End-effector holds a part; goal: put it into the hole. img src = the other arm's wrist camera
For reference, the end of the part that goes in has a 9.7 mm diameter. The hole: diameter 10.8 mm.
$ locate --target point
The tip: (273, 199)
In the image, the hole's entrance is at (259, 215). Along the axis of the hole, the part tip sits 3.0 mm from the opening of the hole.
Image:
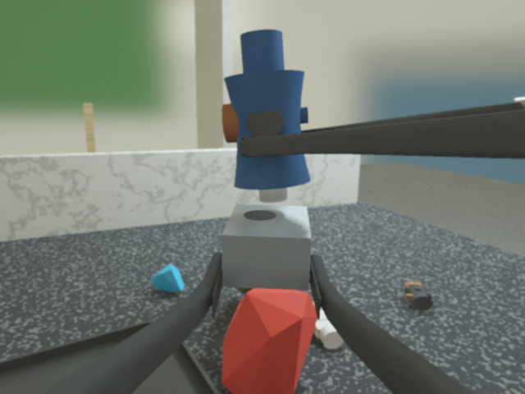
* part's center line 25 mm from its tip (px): (267, 126)
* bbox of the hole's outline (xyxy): [243, 210, 276, 220]
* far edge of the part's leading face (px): (273, 197)
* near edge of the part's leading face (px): (273, 202)
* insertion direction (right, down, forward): [-0.02, 0.97, 0.25]
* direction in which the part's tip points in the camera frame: [0.08, 0.98, 0.18]
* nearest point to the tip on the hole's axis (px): (260, 206)
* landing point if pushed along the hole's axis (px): (273, 208)
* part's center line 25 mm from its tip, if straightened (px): (275, 126)
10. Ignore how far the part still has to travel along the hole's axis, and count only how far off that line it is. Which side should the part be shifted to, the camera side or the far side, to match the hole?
The camera side, 7.7 mm.
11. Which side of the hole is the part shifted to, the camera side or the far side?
The far side, 7.7 mm.
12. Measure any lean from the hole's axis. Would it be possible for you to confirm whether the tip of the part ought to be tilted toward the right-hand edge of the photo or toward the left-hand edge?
It ought to be tilted toward the left-hand edge.
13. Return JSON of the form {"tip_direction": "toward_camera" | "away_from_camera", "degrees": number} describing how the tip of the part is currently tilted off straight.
{"tip_direction": "toward_camera", "degrees": 4}
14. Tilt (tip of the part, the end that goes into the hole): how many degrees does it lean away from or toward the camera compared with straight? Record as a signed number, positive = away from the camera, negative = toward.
-4°
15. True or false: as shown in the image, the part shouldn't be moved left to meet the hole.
False
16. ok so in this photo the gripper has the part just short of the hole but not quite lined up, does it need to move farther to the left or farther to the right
farther to the left
